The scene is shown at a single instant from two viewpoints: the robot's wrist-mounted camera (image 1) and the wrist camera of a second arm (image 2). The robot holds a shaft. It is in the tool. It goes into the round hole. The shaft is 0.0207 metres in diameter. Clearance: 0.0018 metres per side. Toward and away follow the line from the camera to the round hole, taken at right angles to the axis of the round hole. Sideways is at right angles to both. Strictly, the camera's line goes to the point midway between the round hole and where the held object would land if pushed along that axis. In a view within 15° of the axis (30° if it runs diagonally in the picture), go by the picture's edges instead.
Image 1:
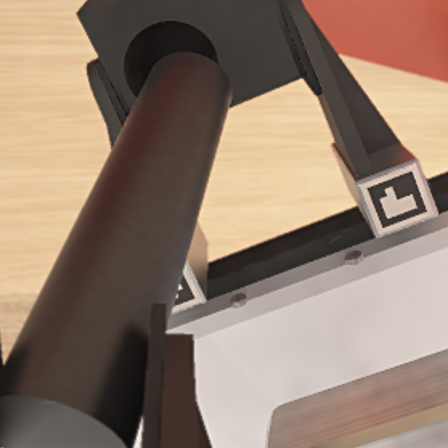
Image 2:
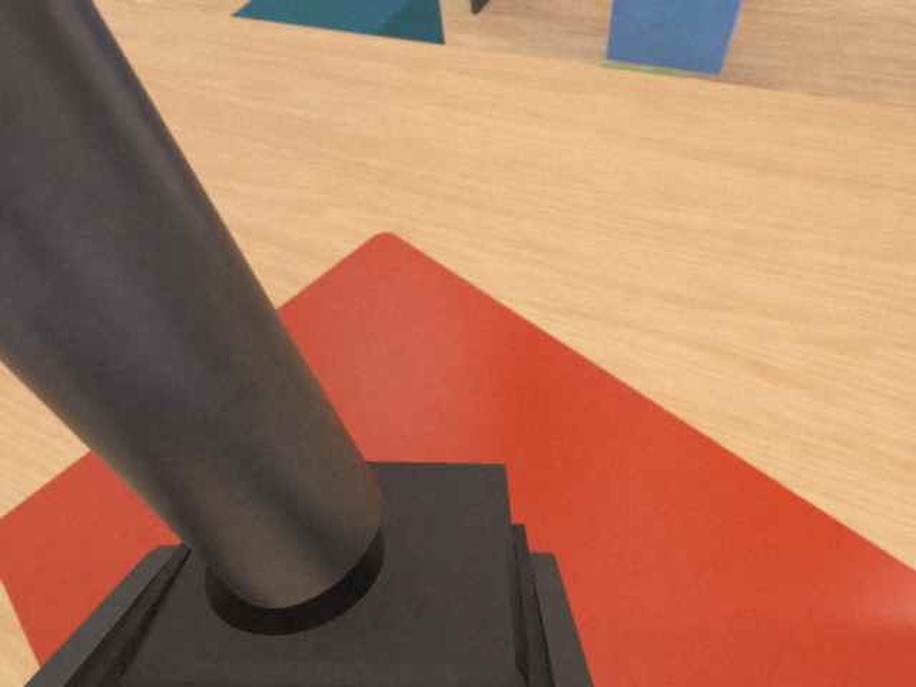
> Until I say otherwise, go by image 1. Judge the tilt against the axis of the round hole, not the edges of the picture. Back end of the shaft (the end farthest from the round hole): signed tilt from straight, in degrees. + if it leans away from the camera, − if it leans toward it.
15.9°

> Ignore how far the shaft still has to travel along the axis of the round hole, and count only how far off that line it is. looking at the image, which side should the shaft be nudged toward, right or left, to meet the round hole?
left

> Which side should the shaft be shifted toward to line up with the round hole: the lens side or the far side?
the lens side

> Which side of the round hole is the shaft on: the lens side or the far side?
the far side

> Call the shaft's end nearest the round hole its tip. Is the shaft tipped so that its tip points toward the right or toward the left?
Its tip points toward the right.

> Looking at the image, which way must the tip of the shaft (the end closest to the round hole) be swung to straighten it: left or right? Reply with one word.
left
